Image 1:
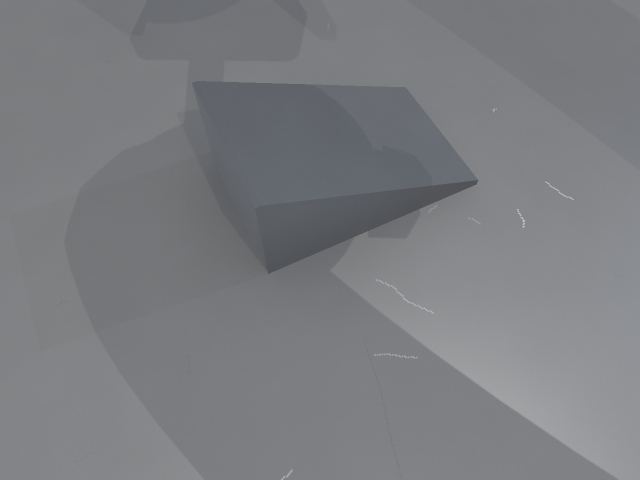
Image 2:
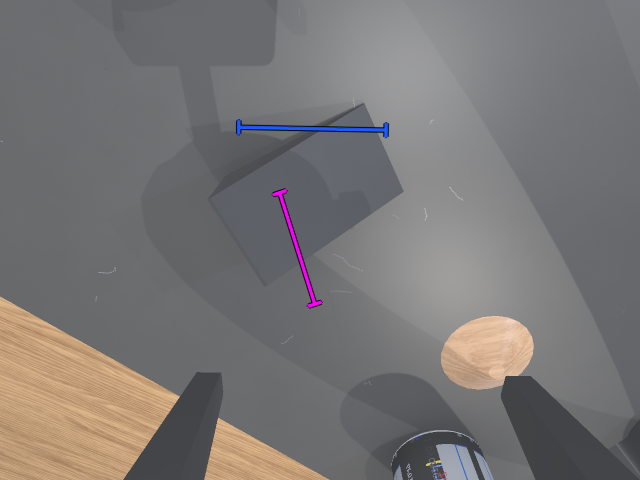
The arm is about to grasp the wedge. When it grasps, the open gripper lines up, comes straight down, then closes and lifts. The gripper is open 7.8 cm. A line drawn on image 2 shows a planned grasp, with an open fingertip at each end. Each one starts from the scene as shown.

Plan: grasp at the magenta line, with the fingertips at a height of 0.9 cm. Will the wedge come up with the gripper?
No.

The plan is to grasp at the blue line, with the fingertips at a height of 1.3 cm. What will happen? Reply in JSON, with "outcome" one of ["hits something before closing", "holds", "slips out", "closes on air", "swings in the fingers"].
{"outcome": "slips out"}
